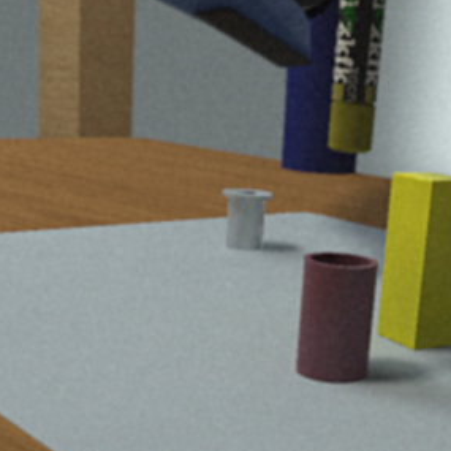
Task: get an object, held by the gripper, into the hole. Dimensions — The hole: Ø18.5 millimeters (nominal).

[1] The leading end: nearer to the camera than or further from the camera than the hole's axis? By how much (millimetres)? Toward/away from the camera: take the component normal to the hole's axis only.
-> Unclear from this view: probably between 3.0 mm nearer and 7.0 mm further. I'd look again from closer, or from another side.
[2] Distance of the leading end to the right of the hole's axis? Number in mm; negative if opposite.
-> -0.2
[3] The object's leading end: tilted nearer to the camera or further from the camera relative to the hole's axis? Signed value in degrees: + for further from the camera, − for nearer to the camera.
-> 0
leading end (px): (349, 151)
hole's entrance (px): (341, 259)
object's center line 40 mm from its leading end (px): (362, 7)
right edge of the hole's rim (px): (372, 262)
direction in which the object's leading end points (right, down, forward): [-0.08, 0.97, 0.25]
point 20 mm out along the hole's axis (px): (346, 193)
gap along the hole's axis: 32.1 mm
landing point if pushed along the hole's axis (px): (340, 258)
